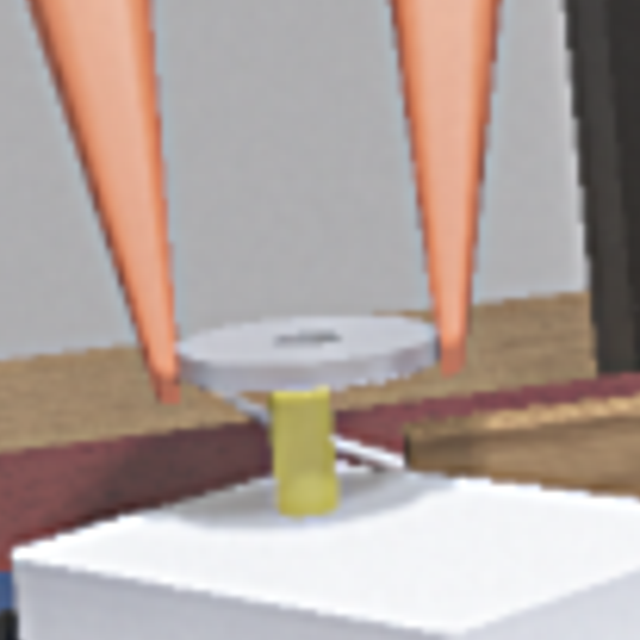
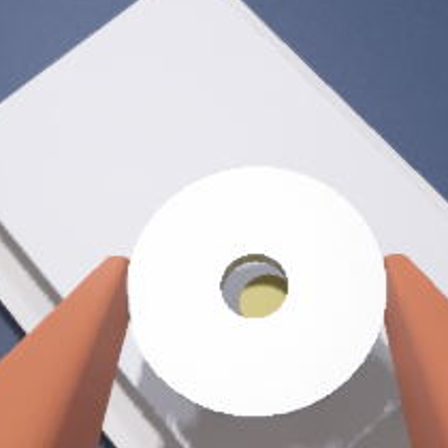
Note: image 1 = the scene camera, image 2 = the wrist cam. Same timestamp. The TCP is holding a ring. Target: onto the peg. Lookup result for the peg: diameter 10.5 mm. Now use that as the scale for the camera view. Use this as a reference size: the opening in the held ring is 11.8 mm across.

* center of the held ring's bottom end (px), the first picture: (308, 365)
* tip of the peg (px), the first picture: (298, 394)
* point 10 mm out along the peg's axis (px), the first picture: (292, 336)
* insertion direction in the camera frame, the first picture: [0.09, 0.99, 0.09]
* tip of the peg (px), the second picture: (268, 302)
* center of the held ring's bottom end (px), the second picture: (255, 293)
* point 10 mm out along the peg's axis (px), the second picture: (268, 286)
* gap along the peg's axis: 5 mm
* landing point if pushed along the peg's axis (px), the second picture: (256, 300)
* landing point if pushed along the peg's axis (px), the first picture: (311, 392)
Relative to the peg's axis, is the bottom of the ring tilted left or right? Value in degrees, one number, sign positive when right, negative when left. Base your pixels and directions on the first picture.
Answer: -2
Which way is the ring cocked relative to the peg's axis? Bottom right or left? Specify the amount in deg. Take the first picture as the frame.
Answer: left, 2°
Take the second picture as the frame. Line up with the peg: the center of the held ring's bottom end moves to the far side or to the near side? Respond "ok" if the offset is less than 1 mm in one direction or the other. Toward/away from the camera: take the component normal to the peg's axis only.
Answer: ok
